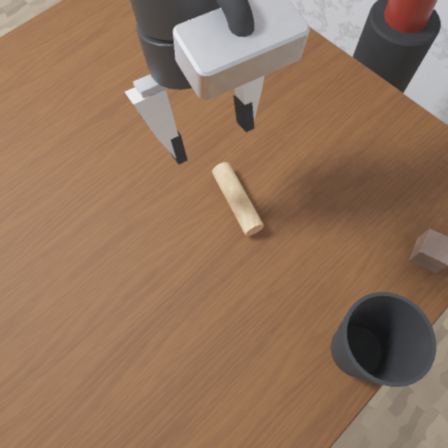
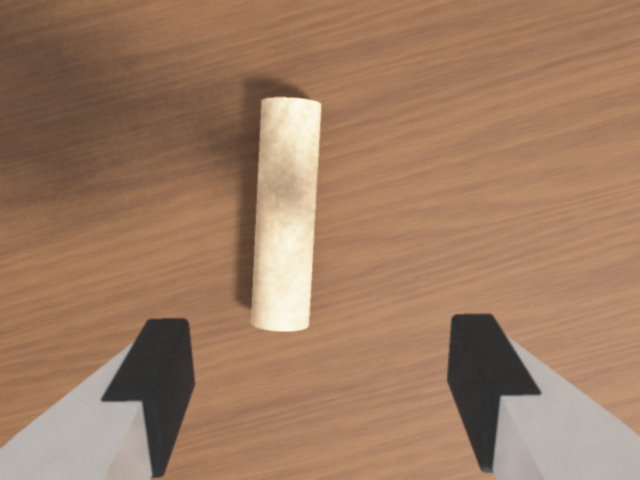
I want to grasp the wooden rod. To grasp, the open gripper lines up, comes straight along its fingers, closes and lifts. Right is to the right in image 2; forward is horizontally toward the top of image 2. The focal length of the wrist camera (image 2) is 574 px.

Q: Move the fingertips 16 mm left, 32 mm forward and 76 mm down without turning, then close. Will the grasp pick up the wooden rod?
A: Yes.

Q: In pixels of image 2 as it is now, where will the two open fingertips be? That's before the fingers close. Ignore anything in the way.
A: (194, 203) and (357, 201)

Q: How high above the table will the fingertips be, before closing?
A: 12 mm
